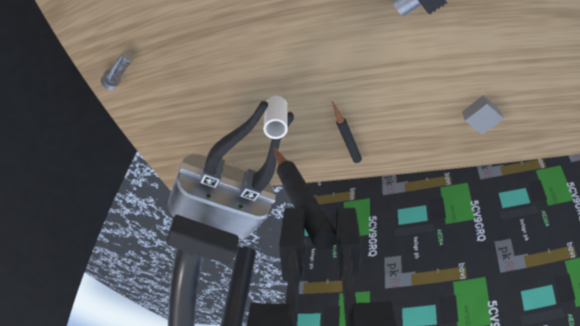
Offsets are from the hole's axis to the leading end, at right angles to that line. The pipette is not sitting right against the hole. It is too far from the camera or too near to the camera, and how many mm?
Too far from the camera, by 4.4 mm.

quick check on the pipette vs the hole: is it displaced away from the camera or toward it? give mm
away from the camera, 4.4 mm

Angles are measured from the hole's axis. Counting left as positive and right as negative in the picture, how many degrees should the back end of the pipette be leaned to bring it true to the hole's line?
13°

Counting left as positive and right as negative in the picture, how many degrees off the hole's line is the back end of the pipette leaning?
-13°

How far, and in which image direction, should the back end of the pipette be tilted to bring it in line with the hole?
13° to the left

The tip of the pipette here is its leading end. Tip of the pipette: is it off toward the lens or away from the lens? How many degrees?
Away from the lens, 13°
